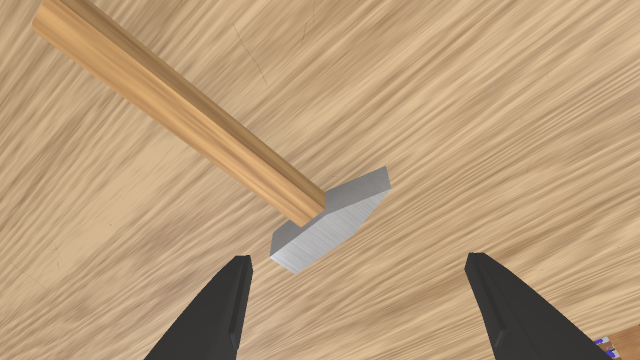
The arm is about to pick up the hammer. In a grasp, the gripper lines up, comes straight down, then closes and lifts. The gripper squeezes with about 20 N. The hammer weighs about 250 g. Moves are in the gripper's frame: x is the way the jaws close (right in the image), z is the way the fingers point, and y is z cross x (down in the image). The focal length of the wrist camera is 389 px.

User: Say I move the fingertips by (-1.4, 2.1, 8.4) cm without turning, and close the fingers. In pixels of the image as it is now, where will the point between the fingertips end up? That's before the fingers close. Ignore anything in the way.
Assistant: (318, 171)

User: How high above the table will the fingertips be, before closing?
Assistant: 0.7 cm

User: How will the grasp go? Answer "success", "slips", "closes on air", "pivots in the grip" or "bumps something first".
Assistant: bumps something first
